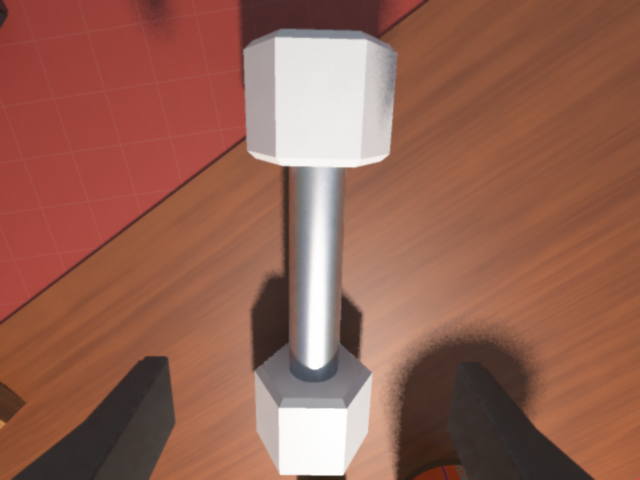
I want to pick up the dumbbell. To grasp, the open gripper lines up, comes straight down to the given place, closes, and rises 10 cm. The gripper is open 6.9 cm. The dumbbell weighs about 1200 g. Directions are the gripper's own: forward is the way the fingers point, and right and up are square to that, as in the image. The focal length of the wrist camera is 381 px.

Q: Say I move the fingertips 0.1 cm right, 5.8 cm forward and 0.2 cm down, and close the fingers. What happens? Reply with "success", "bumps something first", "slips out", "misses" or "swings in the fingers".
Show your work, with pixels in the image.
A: Open fingertips: (229, 293) and (404, 297)
Their height above the table: 4.8 cm
Way in: clear.
Between the pads: nothing. They close 1.1 cm short of it.
Answer: misses

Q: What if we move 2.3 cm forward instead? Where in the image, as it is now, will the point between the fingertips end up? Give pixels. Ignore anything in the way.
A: (313, 342)

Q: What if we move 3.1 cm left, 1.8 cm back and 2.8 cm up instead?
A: (138, 330)
